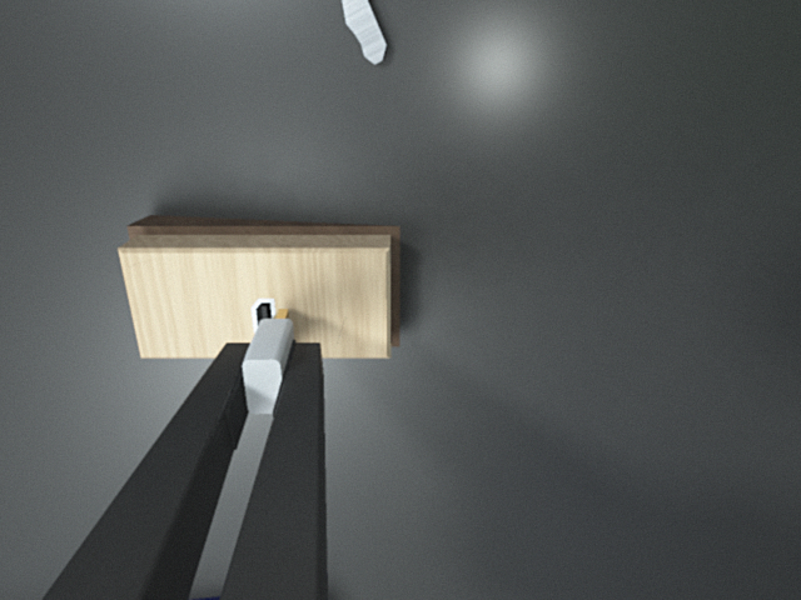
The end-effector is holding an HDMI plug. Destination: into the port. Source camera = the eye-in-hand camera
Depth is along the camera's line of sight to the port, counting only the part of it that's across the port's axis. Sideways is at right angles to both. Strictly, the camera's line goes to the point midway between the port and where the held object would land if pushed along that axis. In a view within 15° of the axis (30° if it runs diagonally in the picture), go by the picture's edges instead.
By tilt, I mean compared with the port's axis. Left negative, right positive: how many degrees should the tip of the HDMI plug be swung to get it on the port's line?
3°
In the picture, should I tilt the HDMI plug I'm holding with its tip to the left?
No
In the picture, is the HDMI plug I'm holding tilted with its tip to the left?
Yes
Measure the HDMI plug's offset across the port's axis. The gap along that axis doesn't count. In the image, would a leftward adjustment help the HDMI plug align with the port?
Yes
